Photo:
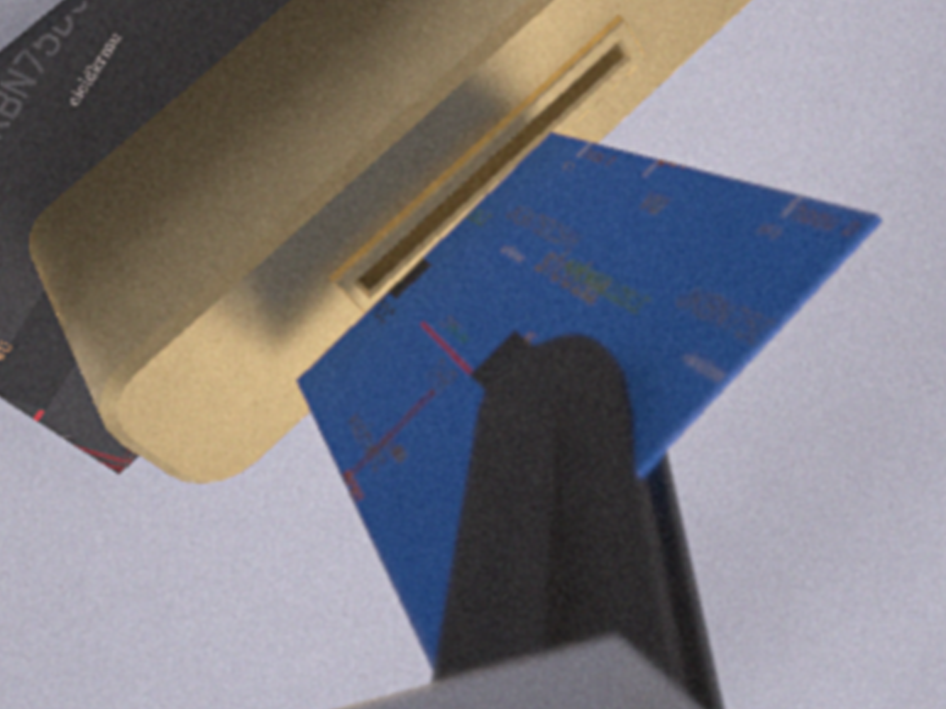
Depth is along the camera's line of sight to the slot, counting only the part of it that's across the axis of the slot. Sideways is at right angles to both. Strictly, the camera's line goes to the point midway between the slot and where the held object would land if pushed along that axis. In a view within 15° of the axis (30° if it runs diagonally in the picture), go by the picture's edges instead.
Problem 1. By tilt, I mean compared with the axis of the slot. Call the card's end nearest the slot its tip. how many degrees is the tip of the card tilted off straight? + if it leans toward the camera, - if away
-18°

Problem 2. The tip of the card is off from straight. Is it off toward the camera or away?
away

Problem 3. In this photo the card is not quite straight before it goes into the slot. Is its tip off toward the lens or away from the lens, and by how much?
Away from the lens, 18°

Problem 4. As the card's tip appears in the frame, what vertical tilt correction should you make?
Tip tilted up

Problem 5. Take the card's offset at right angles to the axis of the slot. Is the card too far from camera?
No

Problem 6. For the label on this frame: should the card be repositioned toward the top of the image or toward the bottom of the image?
Top
